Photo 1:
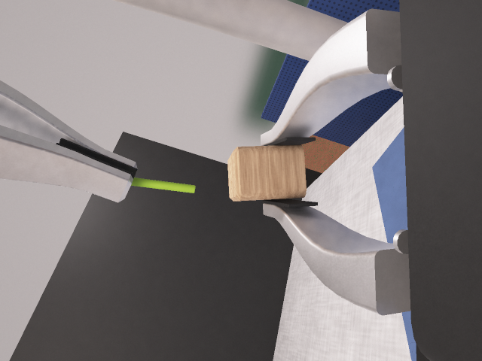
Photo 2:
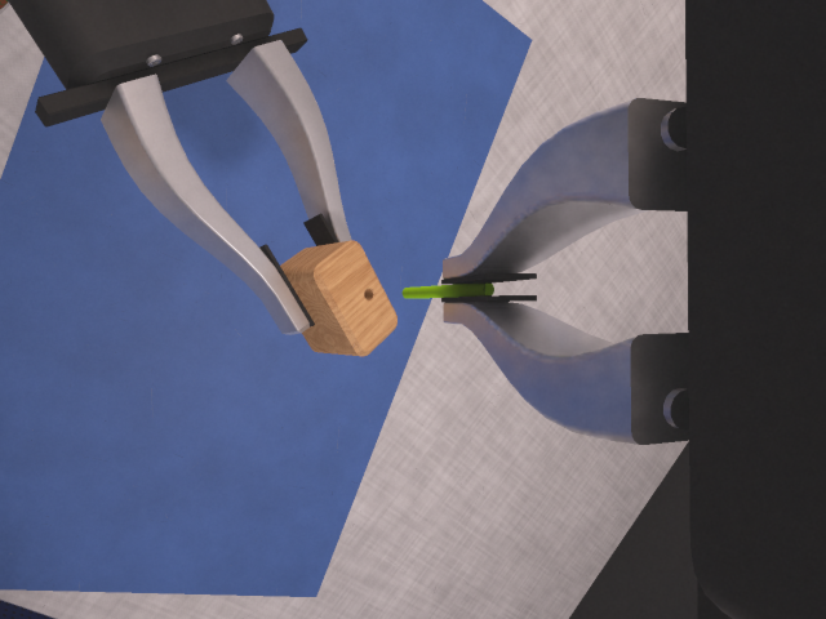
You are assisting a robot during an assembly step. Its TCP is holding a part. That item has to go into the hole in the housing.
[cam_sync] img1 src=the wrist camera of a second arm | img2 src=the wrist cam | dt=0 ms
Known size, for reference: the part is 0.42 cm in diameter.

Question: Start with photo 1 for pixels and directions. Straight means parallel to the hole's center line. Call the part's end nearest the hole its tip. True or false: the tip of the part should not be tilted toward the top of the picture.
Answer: False
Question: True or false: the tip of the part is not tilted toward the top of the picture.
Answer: True
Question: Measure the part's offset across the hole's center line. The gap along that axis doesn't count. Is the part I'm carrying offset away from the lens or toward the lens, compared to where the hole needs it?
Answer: It's offset away from the lens.
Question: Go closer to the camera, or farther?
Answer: Closer.
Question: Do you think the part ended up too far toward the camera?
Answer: No
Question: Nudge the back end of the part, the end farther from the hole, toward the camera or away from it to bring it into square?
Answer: Away from it
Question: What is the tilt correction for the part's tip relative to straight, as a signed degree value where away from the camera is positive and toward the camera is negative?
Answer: -5°
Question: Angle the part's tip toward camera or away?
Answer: toward
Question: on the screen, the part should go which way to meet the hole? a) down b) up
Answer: b
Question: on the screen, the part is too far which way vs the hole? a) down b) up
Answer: a
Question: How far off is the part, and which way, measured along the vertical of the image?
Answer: 1.6 mm toward the bottom
